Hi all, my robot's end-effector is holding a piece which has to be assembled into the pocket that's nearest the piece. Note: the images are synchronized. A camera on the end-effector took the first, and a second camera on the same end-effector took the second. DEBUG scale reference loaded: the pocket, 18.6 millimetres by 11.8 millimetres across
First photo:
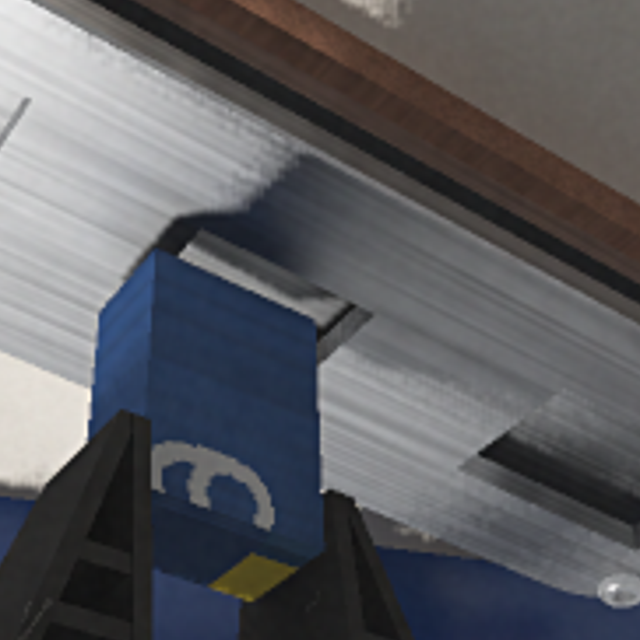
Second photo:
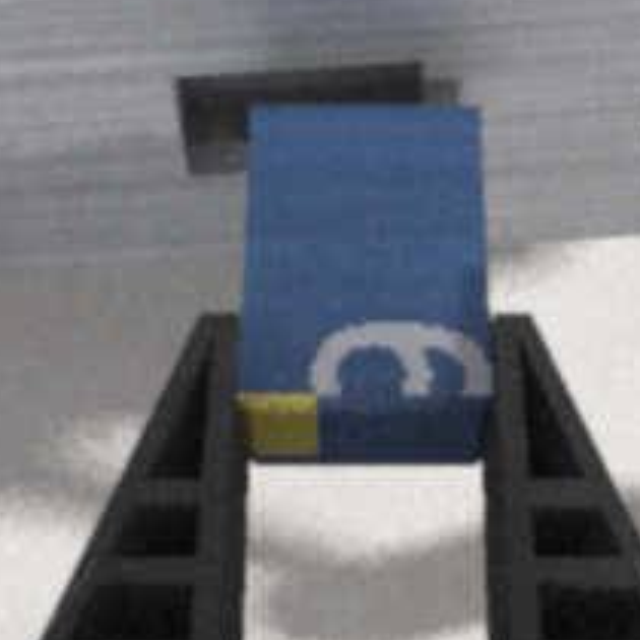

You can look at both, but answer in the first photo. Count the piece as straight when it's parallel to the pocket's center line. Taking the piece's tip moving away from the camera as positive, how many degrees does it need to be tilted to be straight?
1.7°

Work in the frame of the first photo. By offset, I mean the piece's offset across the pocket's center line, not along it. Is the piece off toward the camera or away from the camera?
toward the camera

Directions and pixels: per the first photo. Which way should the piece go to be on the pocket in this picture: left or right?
right

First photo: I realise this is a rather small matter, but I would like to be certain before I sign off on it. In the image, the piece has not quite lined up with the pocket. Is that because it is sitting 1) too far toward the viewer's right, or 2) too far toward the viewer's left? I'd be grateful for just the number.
2

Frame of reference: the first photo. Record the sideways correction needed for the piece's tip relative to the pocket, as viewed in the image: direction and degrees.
Right, 3.2°
